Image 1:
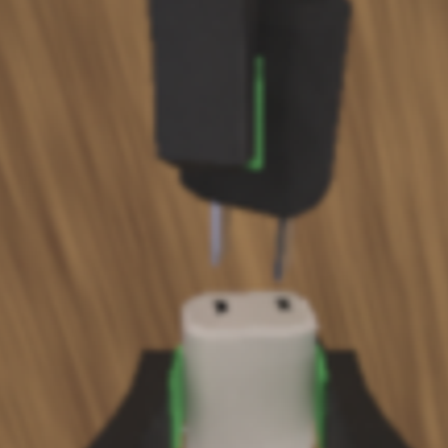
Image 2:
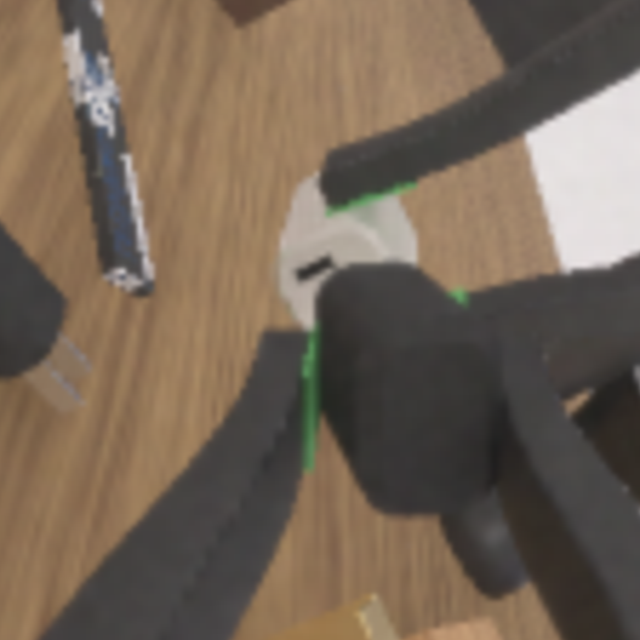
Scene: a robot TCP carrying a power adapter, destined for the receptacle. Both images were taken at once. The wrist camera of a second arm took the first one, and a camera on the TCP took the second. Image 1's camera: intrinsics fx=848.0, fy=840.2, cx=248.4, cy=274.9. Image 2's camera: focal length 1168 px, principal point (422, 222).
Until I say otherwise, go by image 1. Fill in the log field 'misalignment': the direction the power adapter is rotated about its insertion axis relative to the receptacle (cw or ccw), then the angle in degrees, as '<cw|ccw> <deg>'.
cw 26

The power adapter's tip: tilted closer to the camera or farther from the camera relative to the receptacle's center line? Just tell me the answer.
Farther

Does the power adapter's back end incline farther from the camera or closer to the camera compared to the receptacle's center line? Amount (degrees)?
15° closer

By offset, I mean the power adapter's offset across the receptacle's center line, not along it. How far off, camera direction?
4.4 mm too close to the camera.

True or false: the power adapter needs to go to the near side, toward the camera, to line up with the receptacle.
False
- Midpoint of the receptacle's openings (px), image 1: (252, 305)
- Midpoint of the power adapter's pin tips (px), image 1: (251, 265)
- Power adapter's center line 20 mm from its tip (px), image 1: (256, 175)
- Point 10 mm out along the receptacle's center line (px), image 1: (252, 258)
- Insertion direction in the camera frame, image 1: [0.00, 0.94, 0.35]
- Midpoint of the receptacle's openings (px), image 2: (330, 299)
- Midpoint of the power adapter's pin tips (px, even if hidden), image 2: (351, 314)
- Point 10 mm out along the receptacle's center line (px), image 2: (327, 321)
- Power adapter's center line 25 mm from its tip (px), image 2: (384, 357)
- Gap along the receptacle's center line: 10.1 mm
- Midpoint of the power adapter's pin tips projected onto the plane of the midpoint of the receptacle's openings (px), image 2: (354, 293)
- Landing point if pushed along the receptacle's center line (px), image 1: (251, 313)
